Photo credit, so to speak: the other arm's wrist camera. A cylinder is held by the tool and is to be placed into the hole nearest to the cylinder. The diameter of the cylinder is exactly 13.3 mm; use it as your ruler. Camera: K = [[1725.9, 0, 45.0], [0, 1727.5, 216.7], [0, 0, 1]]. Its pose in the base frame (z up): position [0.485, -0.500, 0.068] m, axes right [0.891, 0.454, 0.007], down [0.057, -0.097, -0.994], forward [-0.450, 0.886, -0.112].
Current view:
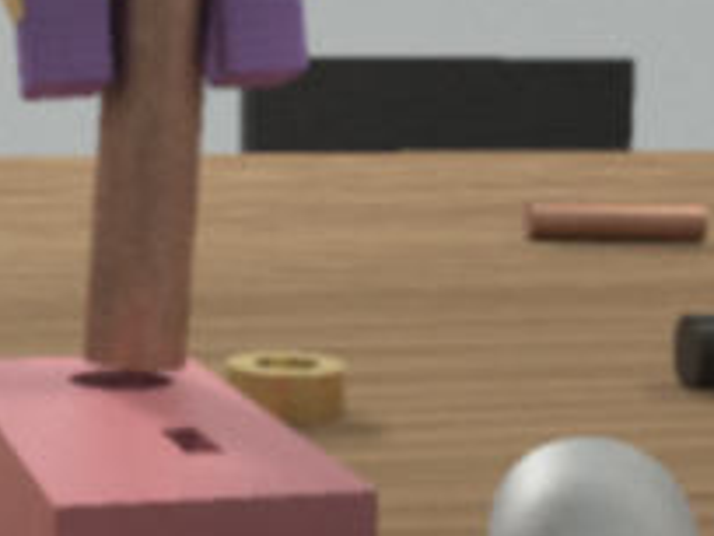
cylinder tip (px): (134, 363)
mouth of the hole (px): (121, 379)
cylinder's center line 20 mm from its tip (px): (144, 208)
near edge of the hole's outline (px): (120, 390)
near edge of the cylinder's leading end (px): (134, 370)
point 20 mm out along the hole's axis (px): (122, 225)
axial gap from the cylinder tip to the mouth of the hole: 2 mm
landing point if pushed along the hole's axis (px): (134, 379)
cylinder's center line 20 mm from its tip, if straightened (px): (136, 209)

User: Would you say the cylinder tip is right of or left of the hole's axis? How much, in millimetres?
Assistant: 2 mm right

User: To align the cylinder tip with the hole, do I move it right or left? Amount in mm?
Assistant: 2 mm left

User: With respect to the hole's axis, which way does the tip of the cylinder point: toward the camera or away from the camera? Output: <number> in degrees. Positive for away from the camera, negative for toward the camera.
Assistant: -4

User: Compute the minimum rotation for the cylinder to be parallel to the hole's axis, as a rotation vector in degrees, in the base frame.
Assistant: [5, -1, 0]

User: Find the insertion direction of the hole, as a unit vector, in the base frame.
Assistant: [0.00, 0.00, -1.00]

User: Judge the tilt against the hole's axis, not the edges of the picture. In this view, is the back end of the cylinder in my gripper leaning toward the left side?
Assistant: No

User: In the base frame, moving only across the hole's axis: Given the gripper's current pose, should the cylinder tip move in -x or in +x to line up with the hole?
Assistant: -x

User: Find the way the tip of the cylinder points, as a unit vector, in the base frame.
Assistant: [-0.02, -0.09, -1.00]
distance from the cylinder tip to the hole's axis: 2 mm
